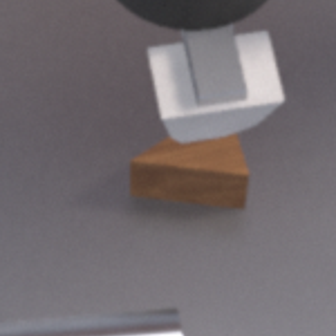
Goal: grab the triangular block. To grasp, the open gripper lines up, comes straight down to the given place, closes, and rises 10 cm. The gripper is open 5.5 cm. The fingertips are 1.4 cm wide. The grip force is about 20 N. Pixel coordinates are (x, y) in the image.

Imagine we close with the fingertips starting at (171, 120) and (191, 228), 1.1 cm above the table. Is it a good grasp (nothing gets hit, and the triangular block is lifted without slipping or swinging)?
Yes.
